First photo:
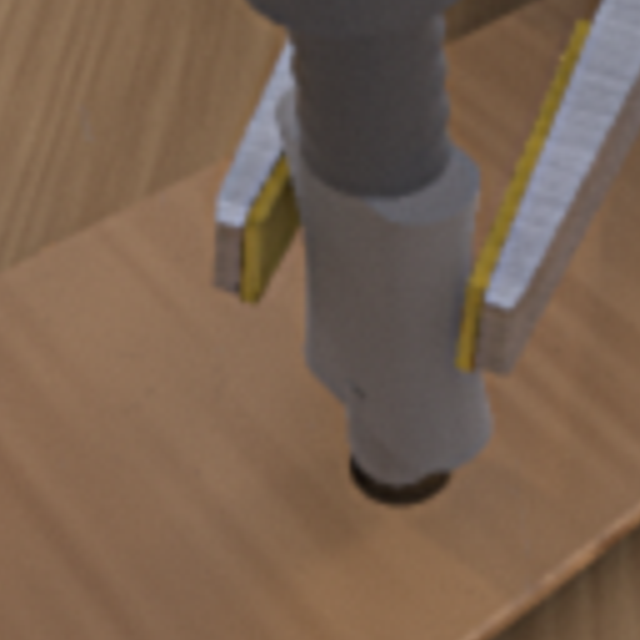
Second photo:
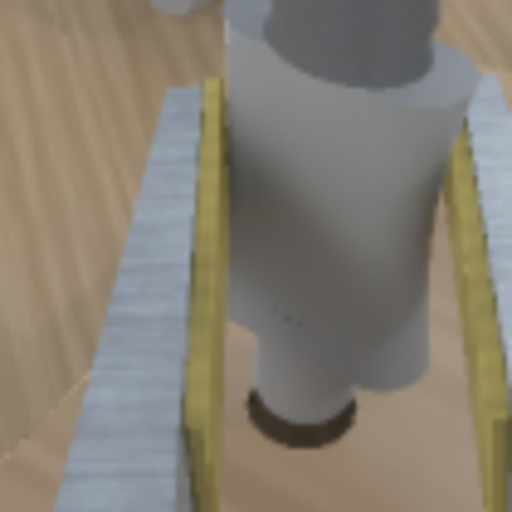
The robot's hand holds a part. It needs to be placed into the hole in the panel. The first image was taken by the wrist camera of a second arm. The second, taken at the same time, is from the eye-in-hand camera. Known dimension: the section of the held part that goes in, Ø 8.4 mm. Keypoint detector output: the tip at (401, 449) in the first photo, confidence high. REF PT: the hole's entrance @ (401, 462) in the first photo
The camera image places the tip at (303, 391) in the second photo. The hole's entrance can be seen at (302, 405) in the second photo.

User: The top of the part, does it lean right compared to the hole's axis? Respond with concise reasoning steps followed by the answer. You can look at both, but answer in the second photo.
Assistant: Tip at (303, 391)
30 mm back along its center line: (344, 75)
If it were straight, that would be at (321, 84)
The difference has a component of 22.5 px right
At about 14.31 px/mm, that's 22.5 / 14.31 = 1.6 mm
Its top leans asin(1.6 / 30) = 3° that way, so its tip points left
=> Yes

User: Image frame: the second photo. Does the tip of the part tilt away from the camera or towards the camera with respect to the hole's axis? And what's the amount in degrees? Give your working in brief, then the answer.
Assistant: If it were straight, the part would be seen about 43° from end-on
It's seen about 45° from end-on
Its top leans 45 - 43 = 2° away from the camera, so its tip points towards the camera
=> Towards, 2°

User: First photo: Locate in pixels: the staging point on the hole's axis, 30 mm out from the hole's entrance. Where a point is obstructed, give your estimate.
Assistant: (404, 182)

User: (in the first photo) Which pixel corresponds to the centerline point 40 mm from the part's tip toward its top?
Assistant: (368, 67)

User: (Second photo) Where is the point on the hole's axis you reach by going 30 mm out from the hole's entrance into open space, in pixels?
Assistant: (319, 102)

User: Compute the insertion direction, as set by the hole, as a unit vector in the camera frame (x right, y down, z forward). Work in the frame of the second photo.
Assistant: [-0.03, 0.87, 0.50]

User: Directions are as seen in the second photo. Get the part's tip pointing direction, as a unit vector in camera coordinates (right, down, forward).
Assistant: [-0.09, 0.88, 0.47]

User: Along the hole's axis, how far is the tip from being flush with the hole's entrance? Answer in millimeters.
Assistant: 1.5 mm

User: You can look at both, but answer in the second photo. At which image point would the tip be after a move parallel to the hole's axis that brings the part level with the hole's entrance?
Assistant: (302, 404)

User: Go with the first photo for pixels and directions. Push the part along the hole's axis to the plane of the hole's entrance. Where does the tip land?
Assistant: (401, 462)
